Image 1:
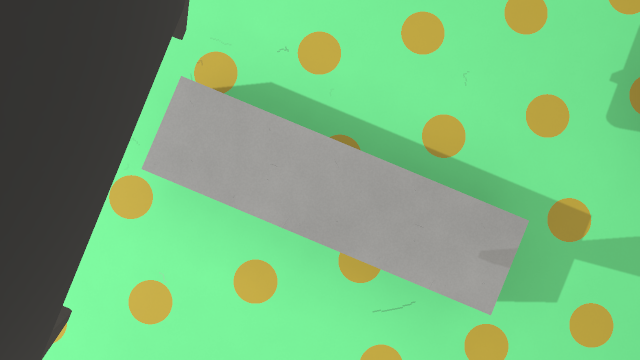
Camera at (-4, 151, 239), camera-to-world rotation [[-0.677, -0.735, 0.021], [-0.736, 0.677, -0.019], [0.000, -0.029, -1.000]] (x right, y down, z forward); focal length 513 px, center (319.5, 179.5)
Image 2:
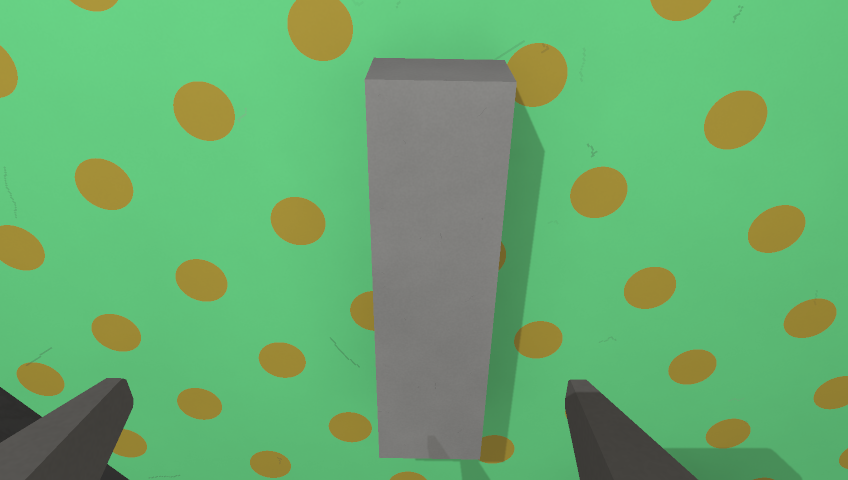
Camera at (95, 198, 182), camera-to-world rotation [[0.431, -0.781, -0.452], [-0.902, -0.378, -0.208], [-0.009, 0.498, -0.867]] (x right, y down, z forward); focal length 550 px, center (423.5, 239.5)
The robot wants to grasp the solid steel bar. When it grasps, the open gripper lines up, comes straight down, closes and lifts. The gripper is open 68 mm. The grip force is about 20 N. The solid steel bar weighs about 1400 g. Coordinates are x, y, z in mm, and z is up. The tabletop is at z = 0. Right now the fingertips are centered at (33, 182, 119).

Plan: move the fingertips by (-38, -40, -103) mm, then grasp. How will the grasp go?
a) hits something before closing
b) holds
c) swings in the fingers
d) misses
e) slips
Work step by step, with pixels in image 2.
Open fingertips: (355, 286) and (542, 286)
Their height above the table: 16 mm
Way in: clear.
The fingers overlap it by 12 mm from their tips.
Width at the pads: 41 mm
Once gripped, the pads press on it head-on.
Weight: about 1400 g
Center of mass: (433, 284), 1 mm horizontally from the middle of where it's gripped
The pads can hold that.
Answer: b
